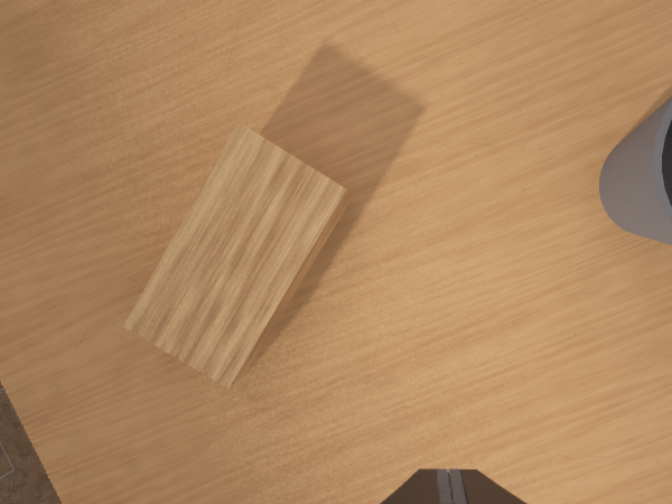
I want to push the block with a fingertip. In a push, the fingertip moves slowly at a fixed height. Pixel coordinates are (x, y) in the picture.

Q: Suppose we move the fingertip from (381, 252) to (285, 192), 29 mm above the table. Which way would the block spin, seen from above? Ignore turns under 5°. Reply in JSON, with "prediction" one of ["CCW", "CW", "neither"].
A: {"prediction": "CCW"}
